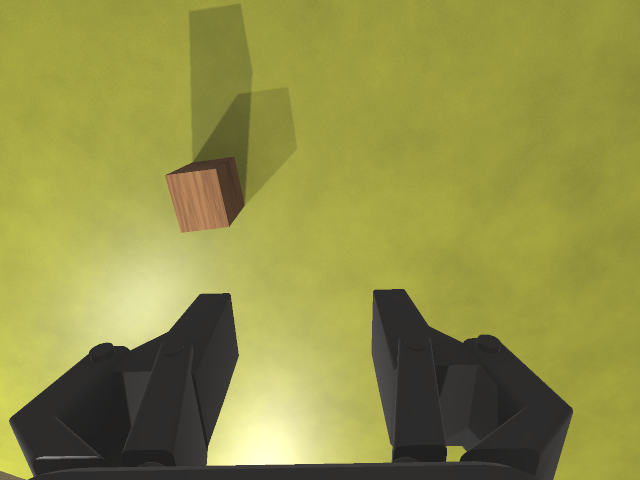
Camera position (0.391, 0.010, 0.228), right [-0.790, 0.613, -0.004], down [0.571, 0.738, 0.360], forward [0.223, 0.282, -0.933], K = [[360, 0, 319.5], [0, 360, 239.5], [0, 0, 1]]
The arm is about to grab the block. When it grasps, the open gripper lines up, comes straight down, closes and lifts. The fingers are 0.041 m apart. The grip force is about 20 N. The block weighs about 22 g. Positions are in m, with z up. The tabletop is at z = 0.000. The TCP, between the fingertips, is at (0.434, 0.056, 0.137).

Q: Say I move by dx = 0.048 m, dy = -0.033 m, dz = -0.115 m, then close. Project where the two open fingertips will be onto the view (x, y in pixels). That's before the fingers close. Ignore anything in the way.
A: (181, 219) and (249, 217)

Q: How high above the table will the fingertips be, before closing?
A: 0.022 m

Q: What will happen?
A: It's held firmly, and lifts cleanly.

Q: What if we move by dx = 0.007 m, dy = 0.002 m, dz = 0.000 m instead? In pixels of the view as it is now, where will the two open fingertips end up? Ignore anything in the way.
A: (224, 342) and (358, 339)

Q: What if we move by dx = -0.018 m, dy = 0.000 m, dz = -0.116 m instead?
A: (302, 195) and (372, 193)

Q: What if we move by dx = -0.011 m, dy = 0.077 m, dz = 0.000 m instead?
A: (406, 455) and (523, 453)
